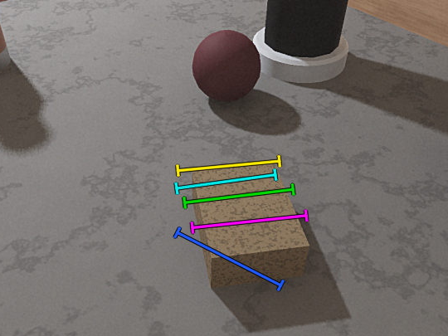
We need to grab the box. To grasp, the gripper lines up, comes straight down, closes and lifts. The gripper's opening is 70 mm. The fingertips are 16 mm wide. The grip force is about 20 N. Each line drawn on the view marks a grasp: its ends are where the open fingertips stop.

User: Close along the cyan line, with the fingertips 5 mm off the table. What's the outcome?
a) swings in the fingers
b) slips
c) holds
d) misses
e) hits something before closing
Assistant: d
